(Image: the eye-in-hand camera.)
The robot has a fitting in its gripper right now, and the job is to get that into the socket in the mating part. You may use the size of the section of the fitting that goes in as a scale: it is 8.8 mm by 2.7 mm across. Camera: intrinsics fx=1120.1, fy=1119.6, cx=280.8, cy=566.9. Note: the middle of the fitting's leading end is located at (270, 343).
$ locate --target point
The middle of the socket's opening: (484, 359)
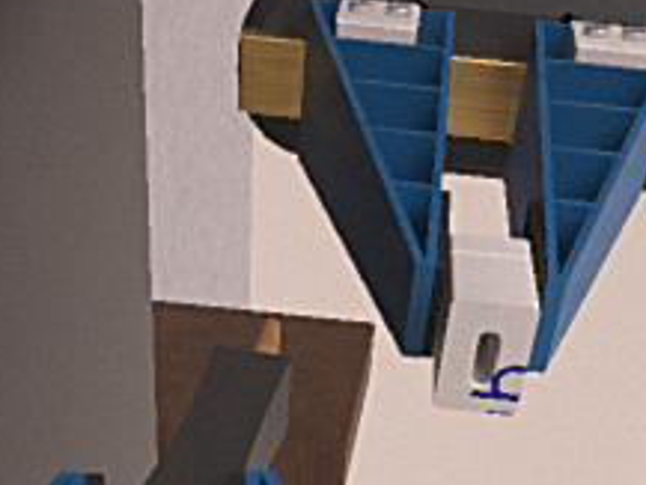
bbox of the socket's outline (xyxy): [470, 333, 499, 385]
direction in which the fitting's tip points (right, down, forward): [0.19, -0.61, 0.77]
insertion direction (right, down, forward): [0.09, -0.66, 0.74]
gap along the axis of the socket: 3 mm
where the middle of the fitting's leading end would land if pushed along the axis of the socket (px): (272, 332)
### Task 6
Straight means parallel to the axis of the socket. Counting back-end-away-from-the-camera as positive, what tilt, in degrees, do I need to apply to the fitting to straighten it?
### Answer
4 degrees
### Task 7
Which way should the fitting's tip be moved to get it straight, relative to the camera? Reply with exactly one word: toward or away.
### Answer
toward
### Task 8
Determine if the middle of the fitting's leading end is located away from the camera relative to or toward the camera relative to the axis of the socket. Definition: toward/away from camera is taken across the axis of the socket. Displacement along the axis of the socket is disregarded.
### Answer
toward
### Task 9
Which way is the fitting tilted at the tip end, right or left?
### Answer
Right
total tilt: 7°
